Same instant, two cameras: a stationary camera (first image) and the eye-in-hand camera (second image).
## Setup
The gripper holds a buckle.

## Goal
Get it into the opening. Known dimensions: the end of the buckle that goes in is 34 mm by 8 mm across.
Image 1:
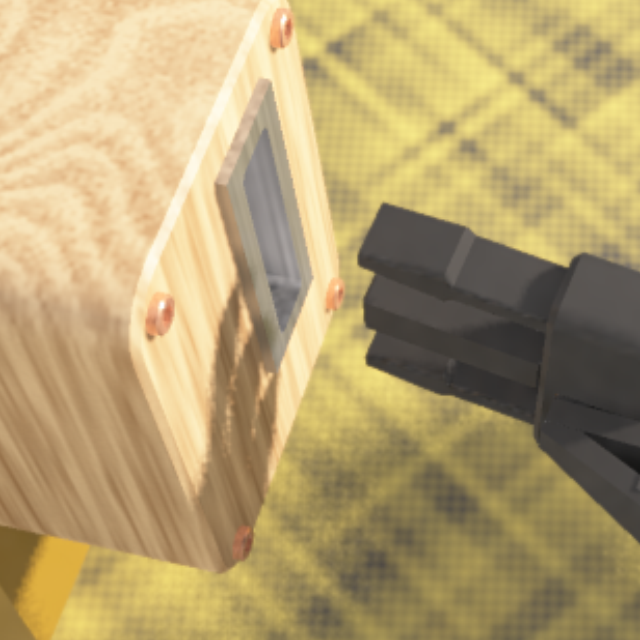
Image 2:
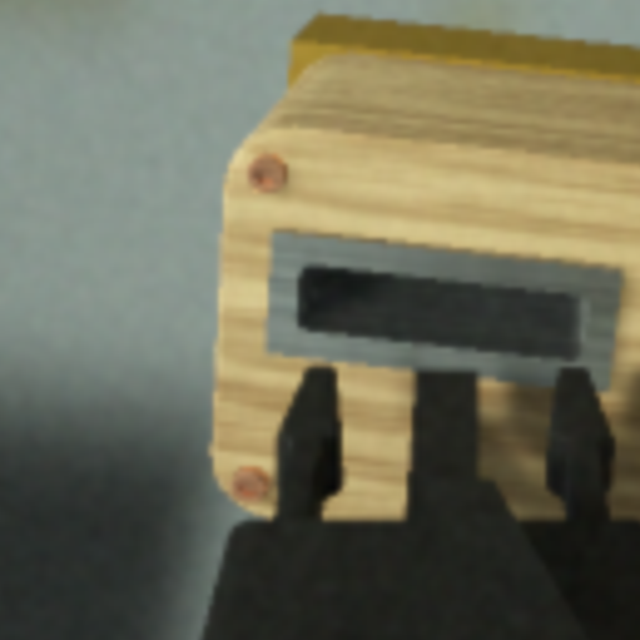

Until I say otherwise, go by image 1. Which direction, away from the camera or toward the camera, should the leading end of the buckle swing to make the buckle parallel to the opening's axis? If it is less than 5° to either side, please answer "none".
none
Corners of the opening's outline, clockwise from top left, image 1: [265, 122], [302, 284], [282, 337], [241, 179]
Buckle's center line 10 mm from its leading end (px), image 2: [445, 458]

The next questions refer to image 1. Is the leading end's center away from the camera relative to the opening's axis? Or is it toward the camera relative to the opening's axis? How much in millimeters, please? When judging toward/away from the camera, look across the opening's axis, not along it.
Away, 0.5 mm
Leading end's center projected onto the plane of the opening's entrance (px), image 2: [459, 338]
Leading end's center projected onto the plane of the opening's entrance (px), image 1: [269, 266]
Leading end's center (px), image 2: [447, 397]
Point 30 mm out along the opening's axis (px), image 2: [406, 456]
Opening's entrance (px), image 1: [274, 236]
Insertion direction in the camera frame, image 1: [-0.98, -0.21, 0.07]
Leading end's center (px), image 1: [374, 287]
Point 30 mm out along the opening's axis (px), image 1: [507, 284]
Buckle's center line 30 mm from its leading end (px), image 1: [600, 368]
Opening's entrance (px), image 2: [440, 313]

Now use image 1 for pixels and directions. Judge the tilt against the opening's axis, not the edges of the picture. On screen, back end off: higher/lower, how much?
Lower, 7.8°

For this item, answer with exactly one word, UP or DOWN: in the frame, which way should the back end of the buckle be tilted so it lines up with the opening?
UP

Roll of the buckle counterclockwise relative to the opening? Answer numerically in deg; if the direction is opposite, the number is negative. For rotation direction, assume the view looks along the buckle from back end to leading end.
4.1
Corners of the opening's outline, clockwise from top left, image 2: [299, 263], [589, 296], [581, 363], [295, 330]
